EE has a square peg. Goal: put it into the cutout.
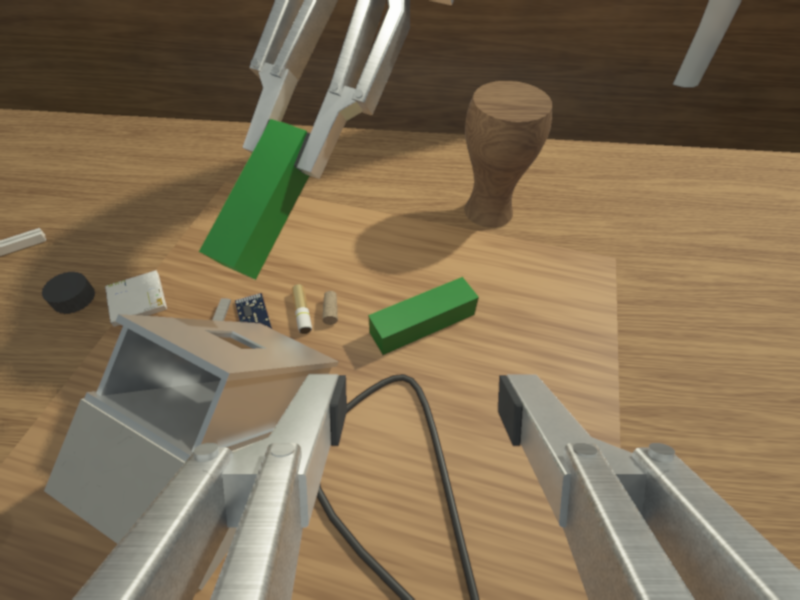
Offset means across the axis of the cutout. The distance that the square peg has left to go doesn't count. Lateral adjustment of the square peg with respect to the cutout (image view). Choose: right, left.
Right

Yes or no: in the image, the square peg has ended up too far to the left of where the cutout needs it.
Yes

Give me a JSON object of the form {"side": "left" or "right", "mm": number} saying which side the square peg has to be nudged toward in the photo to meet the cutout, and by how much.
{"side": "right", "mm": 19.1}

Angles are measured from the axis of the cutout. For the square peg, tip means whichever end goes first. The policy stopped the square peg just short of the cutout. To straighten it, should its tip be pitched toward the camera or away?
Its tip should be pitched away from the camera.

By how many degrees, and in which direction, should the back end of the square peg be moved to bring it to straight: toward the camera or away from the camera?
9°, toward the camera

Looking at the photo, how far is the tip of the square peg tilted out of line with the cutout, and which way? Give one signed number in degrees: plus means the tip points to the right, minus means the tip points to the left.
-5°

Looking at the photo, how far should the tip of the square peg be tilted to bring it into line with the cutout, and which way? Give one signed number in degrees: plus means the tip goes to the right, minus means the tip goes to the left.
5°
